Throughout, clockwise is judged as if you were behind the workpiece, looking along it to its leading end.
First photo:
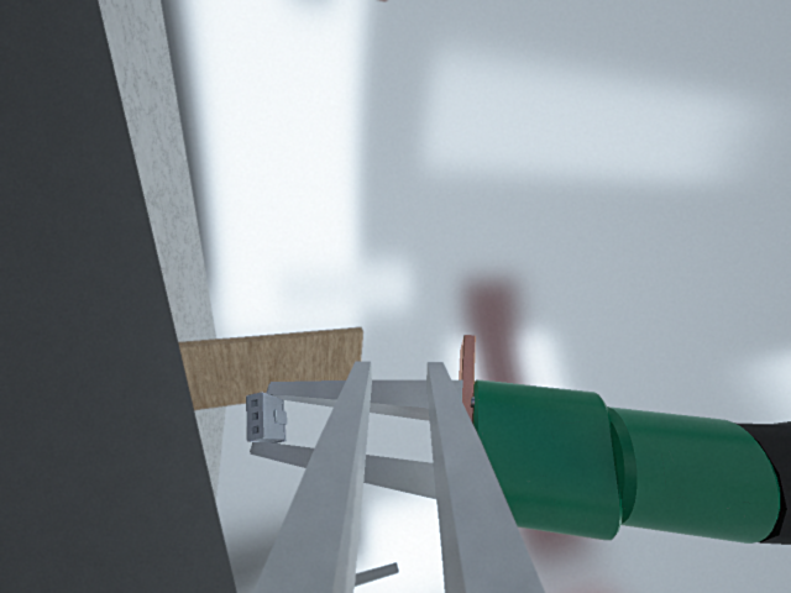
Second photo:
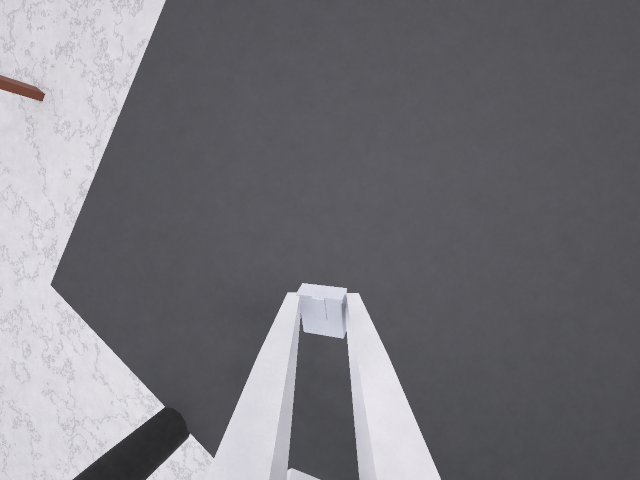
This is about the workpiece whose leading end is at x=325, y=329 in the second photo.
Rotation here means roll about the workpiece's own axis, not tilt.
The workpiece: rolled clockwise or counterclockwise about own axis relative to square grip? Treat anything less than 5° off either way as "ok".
clockwise
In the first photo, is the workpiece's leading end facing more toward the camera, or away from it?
toward
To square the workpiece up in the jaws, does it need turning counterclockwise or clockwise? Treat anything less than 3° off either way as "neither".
counterclockwise
